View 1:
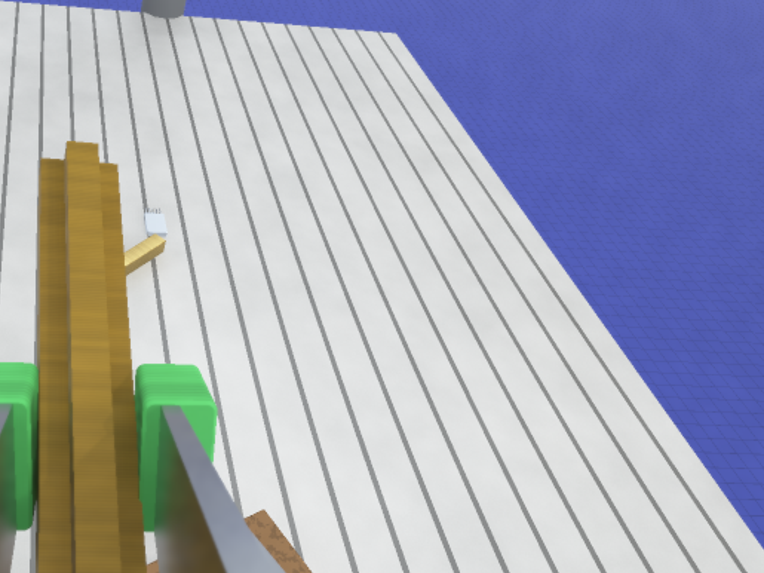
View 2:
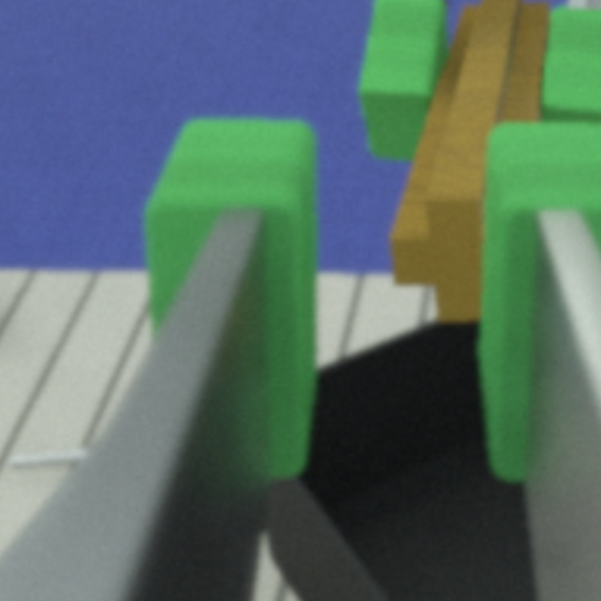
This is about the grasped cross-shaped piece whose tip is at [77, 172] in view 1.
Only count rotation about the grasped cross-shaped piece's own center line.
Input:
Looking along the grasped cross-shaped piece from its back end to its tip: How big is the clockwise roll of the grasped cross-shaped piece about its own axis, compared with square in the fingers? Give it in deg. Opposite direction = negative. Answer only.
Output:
8
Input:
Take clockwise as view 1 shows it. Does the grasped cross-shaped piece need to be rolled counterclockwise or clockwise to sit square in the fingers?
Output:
Counterclockwise
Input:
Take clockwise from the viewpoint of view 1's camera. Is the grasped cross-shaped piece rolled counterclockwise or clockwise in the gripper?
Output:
Clockwise
